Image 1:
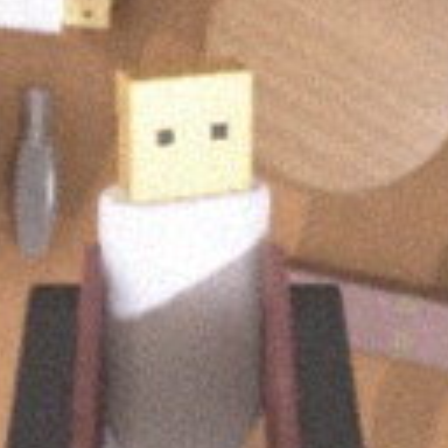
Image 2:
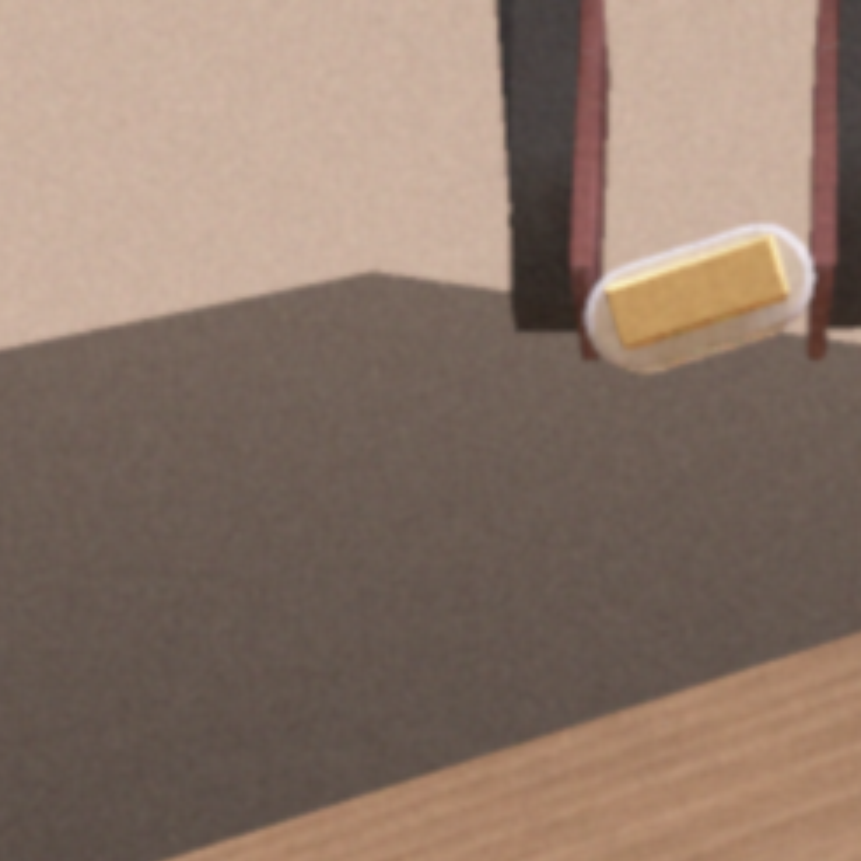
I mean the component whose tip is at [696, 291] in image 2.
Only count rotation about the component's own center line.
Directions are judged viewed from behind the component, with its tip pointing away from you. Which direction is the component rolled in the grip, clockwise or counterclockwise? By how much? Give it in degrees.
clockwise, 18 deg
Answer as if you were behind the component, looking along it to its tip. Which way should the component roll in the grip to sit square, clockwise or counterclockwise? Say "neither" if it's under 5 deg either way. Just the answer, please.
counterclockwise
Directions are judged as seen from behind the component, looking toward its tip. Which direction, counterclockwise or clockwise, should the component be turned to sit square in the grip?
counterclockwise
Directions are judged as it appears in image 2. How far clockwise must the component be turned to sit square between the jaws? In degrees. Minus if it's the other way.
18
